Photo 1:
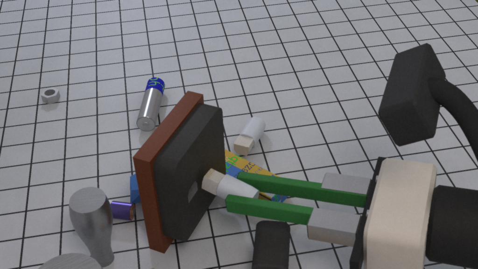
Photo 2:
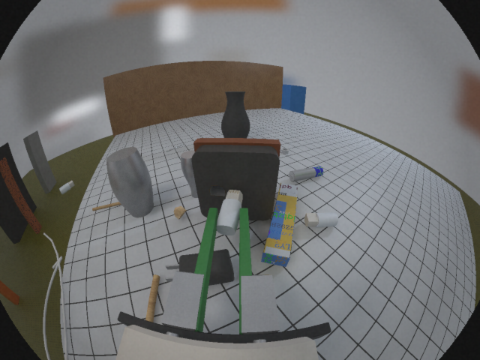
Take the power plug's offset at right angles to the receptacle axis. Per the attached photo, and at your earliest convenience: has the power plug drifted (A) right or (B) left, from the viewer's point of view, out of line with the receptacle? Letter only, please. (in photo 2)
A

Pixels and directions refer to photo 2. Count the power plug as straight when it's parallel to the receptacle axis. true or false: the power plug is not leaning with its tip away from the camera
true

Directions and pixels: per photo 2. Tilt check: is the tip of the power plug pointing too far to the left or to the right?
right
